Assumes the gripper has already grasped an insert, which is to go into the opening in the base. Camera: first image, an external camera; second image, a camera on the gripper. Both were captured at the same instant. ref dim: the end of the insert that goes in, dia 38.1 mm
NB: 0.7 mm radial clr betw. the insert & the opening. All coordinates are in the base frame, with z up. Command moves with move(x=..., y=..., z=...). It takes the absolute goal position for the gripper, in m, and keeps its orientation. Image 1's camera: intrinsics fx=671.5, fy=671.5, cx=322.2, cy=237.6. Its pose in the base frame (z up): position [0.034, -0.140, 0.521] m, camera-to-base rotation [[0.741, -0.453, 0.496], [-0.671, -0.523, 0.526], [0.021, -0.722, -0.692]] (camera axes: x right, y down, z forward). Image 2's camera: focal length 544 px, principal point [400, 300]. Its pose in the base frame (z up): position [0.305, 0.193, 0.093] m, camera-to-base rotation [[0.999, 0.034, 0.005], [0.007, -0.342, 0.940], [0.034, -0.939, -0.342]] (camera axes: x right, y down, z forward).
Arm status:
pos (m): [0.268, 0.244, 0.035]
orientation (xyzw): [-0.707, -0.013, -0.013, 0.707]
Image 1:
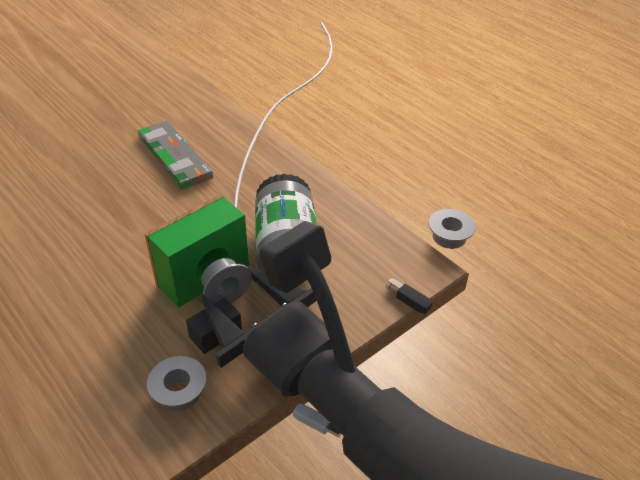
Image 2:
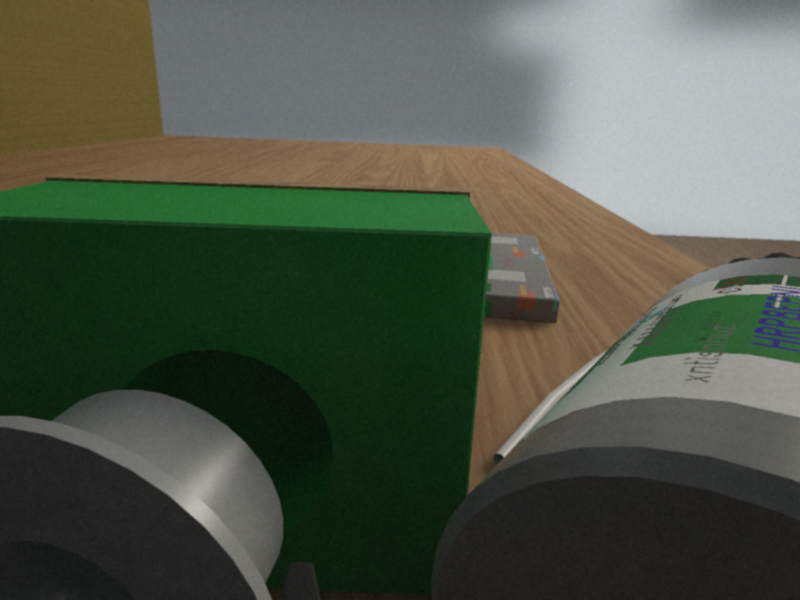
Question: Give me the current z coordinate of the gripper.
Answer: 0.035 m
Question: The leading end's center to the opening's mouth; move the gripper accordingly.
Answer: move(x=0.272, y=0.260, z=0.033)
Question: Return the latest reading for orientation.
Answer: [-0.707, -0.013, -0.013, 0.707]
